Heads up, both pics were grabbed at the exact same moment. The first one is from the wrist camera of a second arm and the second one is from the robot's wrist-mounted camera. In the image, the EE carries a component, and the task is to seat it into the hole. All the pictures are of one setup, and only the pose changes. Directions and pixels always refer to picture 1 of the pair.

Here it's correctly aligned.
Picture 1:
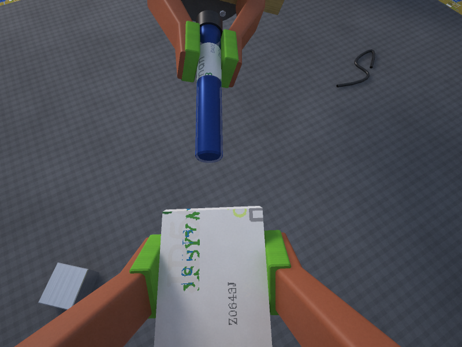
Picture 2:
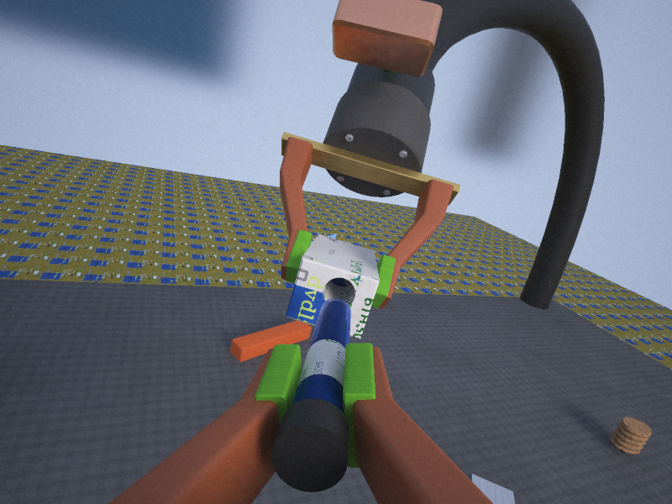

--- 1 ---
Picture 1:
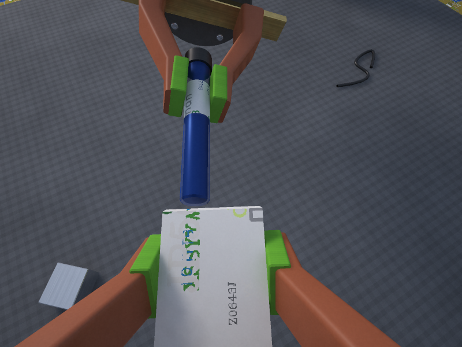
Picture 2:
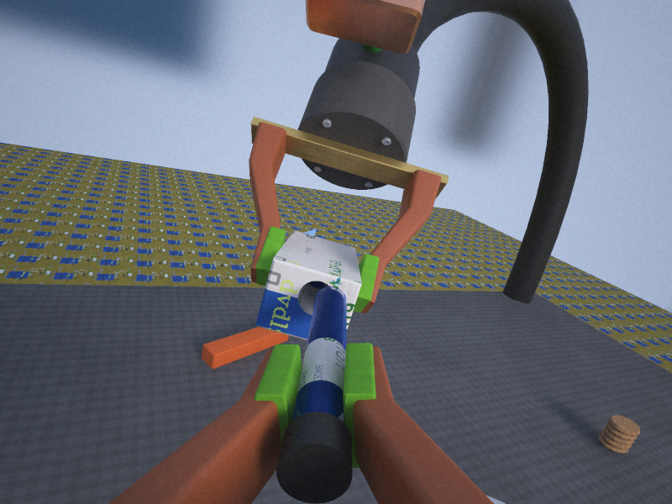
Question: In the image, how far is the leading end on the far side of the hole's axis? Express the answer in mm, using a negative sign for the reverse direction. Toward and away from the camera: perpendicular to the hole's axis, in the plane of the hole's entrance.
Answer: -1.9
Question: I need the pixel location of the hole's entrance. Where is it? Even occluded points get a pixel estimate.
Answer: x=209, y=213
